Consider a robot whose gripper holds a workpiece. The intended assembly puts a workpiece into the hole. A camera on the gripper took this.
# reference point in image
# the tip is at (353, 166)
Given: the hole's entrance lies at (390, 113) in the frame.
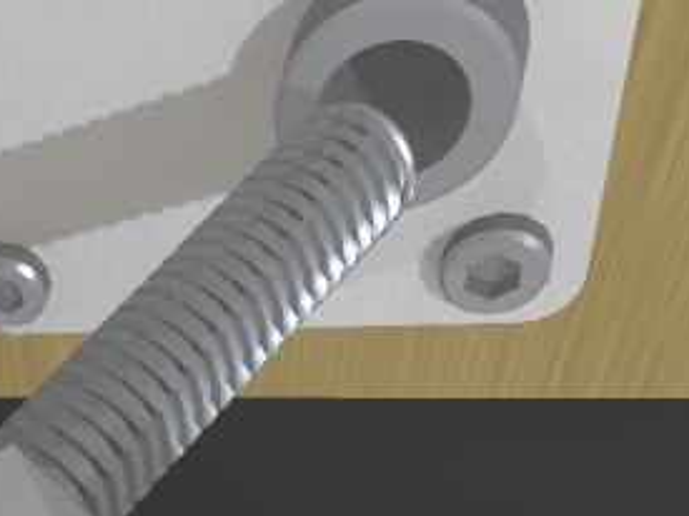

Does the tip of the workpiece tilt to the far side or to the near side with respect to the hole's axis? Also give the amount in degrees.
1° to the near side
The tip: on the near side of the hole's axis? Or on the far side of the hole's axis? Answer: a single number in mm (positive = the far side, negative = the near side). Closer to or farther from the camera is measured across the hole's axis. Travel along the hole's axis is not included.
0.4
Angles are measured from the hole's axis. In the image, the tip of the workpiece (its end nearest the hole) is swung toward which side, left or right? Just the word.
right
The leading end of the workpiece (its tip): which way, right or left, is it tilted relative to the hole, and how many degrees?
Right, 22°
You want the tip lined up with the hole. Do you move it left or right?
right
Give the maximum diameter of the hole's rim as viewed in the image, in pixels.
162
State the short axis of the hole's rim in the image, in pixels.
135
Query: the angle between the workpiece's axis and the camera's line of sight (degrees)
41
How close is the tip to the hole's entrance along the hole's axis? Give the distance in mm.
4.5 mm
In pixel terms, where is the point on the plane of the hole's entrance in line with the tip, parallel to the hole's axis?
(366, 117)
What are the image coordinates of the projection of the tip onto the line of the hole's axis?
(378, 162)
